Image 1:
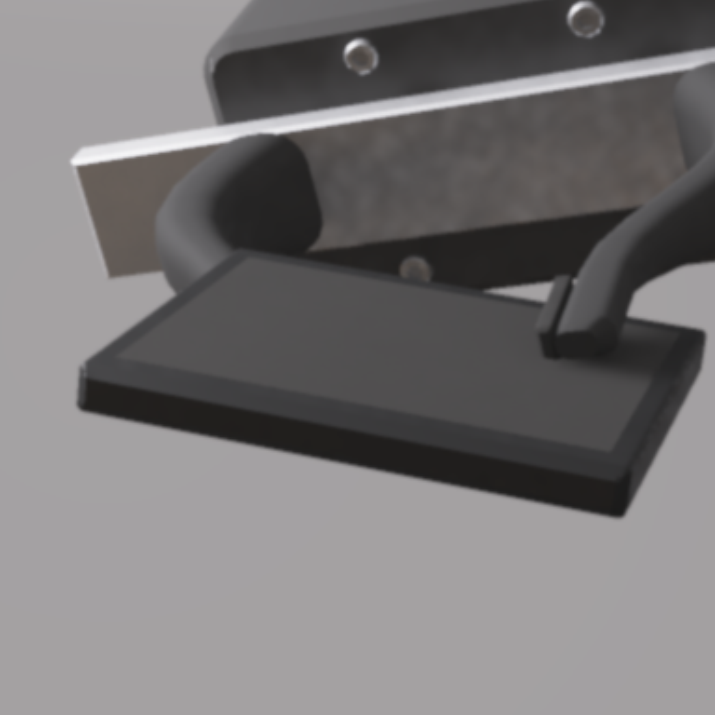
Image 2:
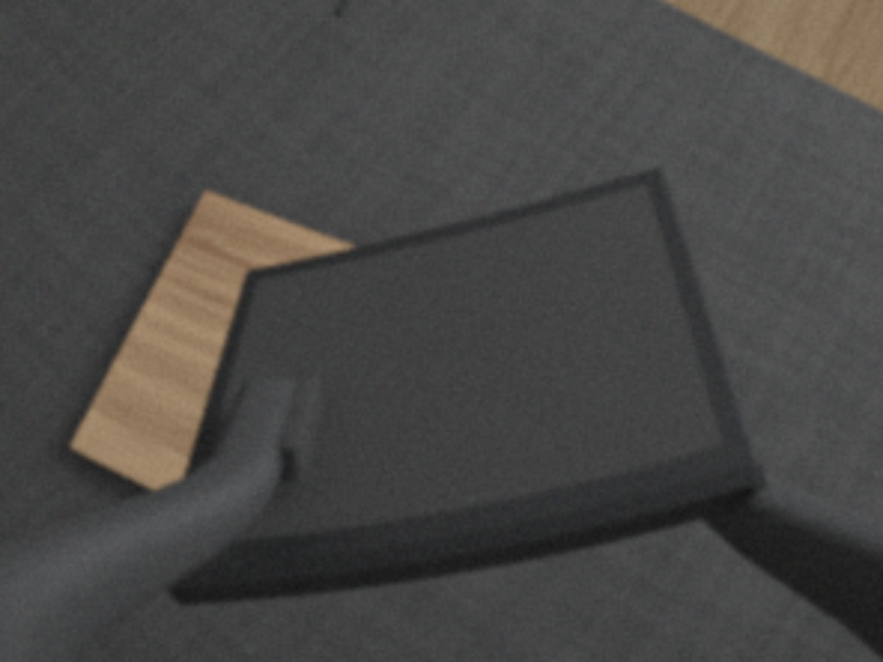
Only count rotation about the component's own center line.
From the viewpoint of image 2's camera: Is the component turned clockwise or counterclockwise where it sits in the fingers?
Counterclockwise
